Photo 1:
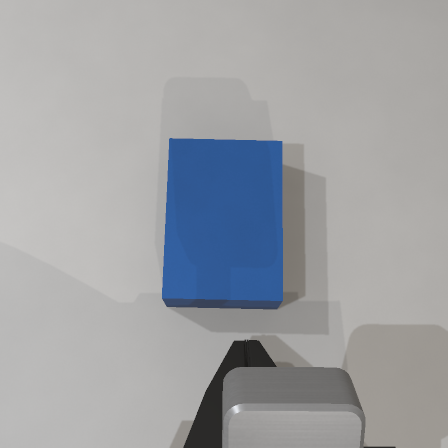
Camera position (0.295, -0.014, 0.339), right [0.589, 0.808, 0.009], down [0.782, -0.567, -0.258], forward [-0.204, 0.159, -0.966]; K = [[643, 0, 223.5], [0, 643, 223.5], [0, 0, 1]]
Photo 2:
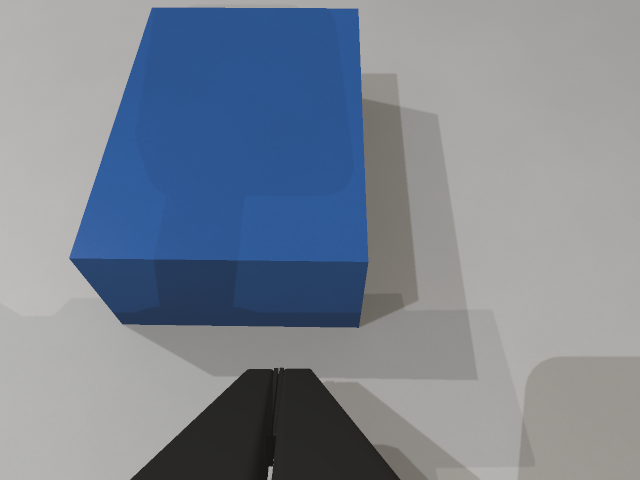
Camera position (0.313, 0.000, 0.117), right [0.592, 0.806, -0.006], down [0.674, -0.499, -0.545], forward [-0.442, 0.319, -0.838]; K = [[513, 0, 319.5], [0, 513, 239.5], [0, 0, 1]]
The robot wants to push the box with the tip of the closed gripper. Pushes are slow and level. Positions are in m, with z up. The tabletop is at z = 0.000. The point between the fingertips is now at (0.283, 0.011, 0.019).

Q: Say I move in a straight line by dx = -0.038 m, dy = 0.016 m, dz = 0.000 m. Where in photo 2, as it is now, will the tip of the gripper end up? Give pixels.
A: (246, 212)

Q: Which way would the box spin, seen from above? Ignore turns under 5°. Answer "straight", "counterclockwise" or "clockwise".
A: straight

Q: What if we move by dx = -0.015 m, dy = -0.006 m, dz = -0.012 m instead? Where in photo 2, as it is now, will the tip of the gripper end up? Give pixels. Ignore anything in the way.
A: (222, 361)

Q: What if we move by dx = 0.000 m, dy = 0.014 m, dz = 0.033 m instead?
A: (342, 256)

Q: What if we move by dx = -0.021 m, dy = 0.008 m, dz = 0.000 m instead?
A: (257, 284)

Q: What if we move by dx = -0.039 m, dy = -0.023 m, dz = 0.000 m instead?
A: (86, 302)

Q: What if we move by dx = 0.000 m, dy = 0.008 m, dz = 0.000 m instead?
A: (312, 358)
